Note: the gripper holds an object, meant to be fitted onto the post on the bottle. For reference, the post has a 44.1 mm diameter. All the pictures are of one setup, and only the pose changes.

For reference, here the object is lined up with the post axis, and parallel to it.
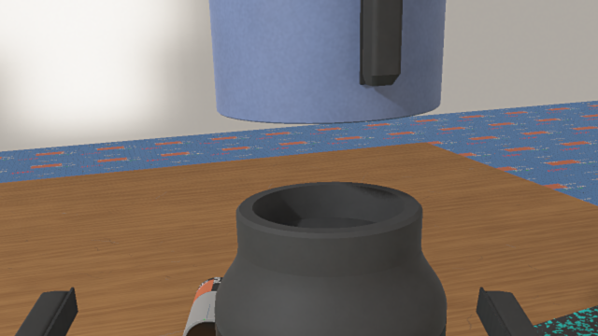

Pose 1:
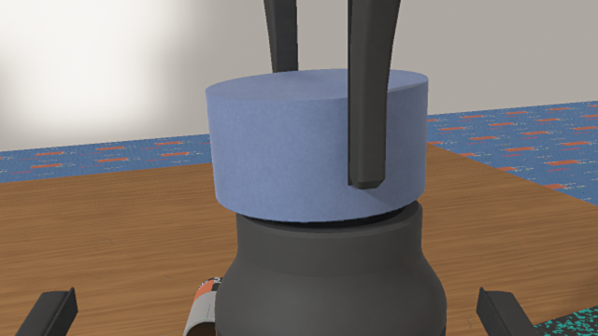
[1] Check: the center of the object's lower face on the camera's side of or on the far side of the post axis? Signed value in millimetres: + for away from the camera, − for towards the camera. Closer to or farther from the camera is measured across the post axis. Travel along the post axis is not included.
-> 2.4
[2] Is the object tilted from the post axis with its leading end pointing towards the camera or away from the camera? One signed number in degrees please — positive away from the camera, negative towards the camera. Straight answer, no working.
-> 2
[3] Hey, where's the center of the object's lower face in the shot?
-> [319, 187]
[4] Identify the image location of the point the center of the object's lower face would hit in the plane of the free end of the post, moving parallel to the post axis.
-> [319, 201]
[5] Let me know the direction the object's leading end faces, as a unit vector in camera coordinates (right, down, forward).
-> [0.06, 0.92, 0.38]

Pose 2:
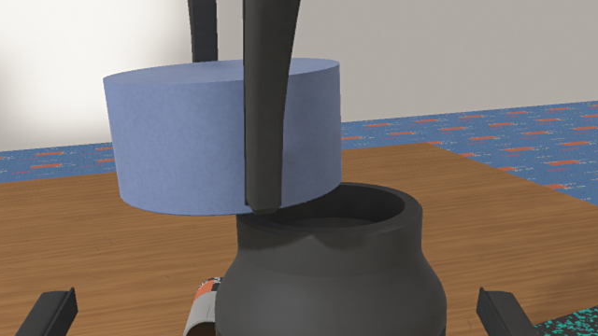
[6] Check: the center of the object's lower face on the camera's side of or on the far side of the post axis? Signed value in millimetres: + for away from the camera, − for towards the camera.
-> -5.7
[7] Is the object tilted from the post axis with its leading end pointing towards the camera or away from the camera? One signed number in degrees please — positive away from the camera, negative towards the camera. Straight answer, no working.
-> 0
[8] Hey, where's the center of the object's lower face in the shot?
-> [232, 182]
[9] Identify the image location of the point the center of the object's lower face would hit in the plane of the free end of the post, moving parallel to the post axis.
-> [234, 214]
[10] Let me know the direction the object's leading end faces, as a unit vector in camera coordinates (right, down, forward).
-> [0.06, 0.93, 0.37]

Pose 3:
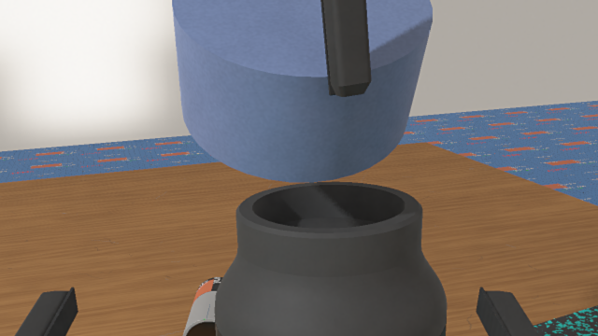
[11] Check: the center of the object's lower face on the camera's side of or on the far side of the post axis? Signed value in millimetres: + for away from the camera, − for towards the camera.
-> -3.0
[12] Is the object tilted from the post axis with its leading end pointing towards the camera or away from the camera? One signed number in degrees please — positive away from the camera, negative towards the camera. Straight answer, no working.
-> 30
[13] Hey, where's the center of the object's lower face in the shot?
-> [295, 104]
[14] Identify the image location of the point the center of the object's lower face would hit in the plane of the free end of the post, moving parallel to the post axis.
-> [297, 208]
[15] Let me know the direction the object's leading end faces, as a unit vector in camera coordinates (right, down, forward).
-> [-0.04, 0.63, 0.78]

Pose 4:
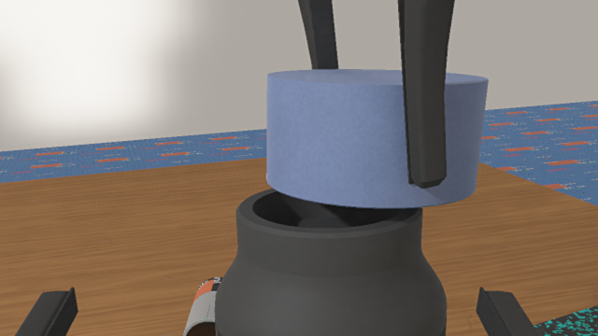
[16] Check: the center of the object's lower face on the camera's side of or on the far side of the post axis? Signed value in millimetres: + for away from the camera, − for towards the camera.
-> 5.3
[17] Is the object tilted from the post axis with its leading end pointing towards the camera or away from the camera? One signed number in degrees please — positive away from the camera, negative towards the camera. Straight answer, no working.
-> -2
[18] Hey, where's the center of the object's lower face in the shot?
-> [368, 181]
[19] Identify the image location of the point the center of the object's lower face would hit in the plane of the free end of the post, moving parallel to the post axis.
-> [368, 197]
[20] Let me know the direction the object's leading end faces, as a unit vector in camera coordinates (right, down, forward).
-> [-0.01, 0.94, 0.34]

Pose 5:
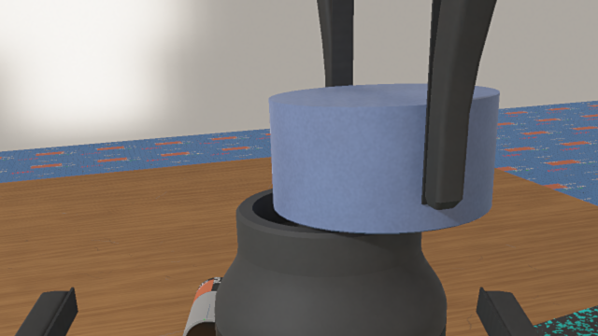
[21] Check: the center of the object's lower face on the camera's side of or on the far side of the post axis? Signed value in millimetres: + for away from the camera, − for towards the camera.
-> -1.5
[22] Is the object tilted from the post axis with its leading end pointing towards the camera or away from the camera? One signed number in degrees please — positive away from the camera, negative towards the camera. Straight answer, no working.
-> -2
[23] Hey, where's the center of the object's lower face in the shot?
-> [379, 202]
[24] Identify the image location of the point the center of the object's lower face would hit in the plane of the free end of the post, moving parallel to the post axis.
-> [379, 205]
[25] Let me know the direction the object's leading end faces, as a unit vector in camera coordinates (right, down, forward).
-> [0.04, 0.94, 0.33]

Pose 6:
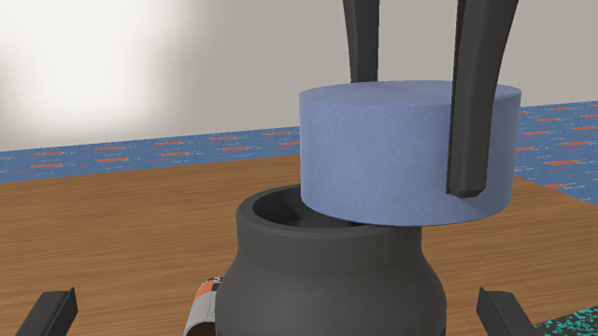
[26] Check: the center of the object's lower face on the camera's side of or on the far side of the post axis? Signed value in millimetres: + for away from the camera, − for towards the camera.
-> 6.5
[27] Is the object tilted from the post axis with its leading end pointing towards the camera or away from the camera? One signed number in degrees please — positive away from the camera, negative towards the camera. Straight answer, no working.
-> 0
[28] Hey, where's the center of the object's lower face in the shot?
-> [403, 195]
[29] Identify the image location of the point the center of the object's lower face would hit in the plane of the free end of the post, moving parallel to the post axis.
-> [403, 196]
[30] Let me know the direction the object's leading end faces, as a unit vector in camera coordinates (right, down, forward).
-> [0.04, 0.93, 0.35]

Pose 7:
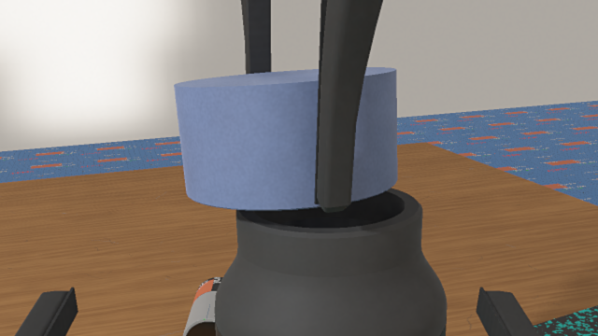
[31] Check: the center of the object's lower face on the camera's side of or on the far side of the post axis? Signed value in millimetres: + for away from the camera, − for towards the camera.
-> 1.1
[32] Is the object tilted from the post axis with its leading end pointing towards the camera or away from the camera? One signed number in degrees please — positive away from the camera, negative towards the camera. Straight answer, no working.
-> -2
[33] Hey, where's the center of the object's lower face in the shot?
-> [291, 183]
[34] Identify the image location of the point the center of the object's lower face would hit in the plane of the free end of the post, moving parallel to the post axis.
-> [291, 203]
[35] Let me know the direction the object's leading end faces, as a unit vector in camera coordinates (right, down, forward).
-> [0.07, 0.94, 0.32]
